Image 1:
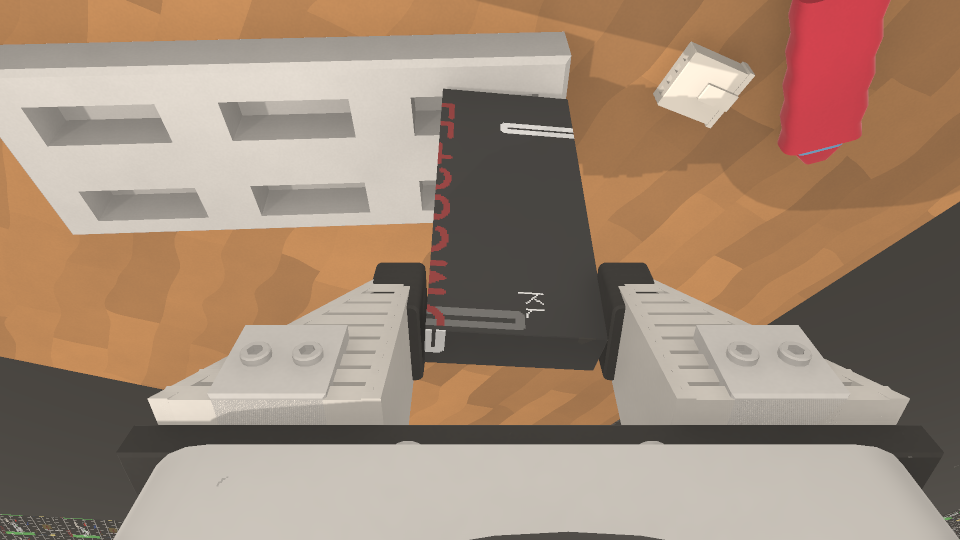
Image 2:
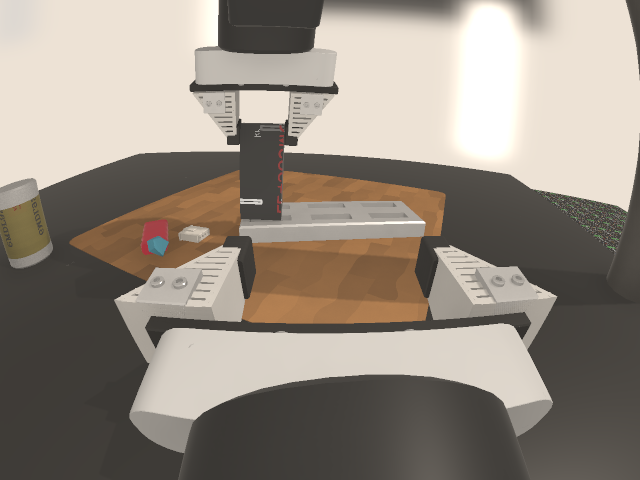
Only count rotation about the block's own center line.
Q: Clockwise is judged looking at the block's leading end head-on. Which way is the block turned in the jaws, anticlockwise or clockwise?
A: Anticlockwise

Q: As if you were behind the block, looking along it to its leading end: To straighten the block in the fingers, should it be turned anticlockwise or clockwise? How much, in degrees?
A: 5.6 degrees anticlockwise

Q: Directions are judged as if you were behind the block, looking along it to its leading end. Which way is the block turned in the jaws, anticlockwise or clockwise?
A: Clockwise
